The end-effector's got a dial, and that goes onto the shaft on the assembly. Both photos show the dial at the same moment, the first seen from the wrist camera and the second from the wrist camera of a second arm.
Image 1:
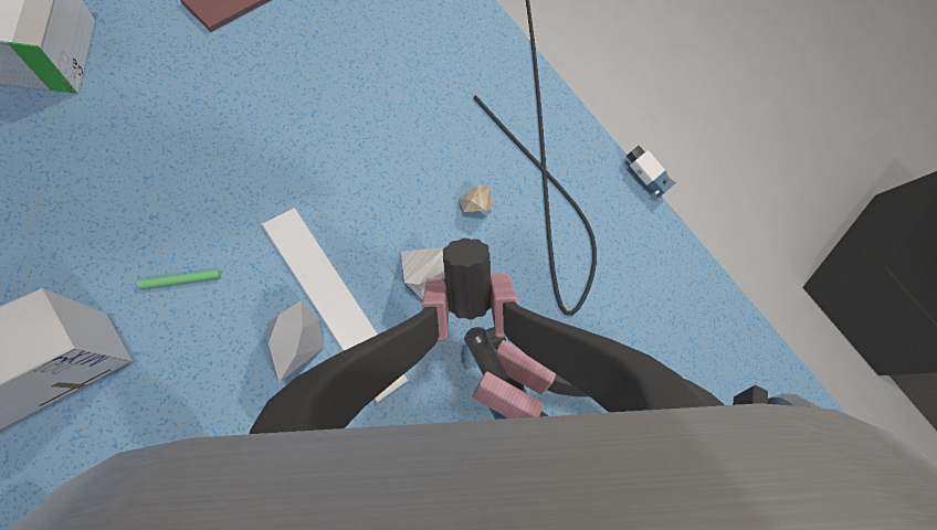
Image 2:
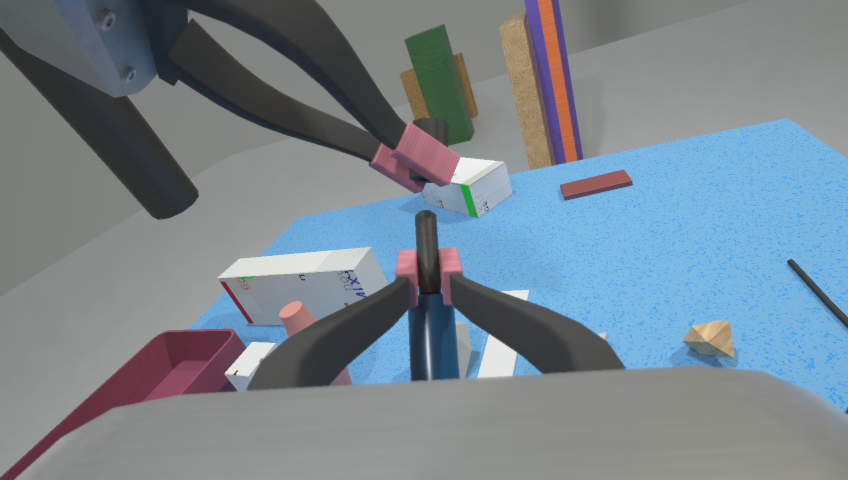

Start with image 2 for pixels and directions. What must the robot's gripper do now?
Swing the dial's tail end 6.2° to the left and 16.5° away from the viewer, pivoting on its leading end. Move the dial 1.6 mm to the left and 2.7 mm away from the viewer. Then slide it straight on.
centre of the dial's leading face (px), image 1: x=469, y=304
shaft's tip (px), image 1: x=473, y=332
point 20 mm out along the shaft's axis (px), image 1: x=451, y=289
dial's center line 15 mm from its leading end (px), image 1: x=467, y=267
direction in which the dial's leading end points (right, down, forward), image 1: [0.05, 0.78, 0.62]
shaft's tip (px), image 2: x=425, y=212
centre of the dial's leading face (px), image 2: x=427, y=179
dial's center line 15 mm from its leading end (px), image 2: x=429, y=139
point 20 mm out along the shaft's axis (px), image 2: x=422, y=165
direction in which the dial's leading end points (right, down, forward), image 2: [-0.05, 1.00, -0.06]
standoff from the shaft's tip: 12.2 mm
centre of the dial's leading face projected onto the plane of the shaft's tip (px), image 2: x=429, y=209
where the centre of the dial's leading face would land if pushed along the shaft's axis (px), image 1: x=482, y=330
